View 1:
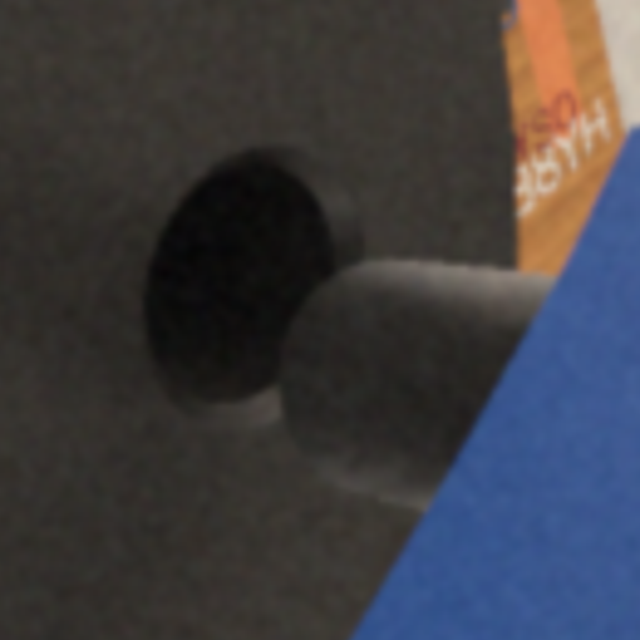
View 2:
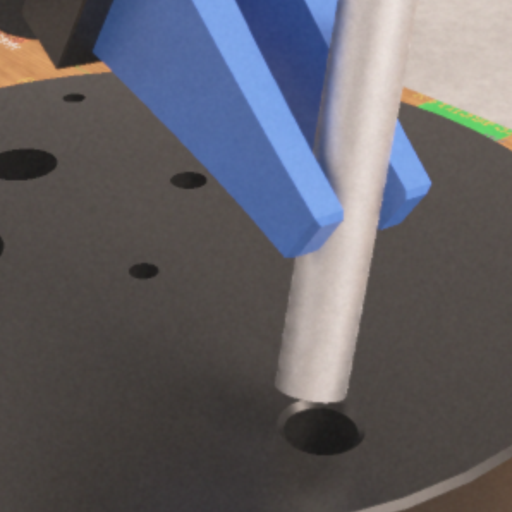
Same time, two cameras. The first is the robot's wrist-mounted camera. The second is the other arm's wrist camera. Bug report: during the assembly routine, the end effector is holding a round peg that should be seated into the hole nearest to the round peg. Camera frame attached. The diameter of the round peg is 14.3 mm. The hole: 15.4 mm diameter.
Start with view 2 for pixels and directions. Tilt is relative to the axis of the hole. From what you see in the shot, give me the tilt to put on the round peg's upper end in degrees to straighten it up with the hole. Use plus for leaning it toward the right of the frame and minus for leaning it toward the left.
-5°

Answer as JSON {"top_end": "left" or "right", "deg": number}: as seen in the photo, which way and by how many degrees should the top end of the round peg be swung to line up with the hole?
{"top_end": "left", "deg": 5}

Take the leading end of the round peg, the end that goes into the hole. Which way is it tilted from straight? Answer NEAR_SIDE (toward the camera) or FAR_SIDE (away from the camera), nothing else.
NEAR_SIDE

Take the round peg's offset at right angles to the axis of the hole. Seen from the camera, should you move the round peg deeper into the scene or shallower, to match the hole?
Deeper

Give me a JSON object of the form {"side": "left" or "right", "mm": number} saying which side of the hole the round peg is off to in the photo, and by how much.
{"side": "left", "mm": 3}
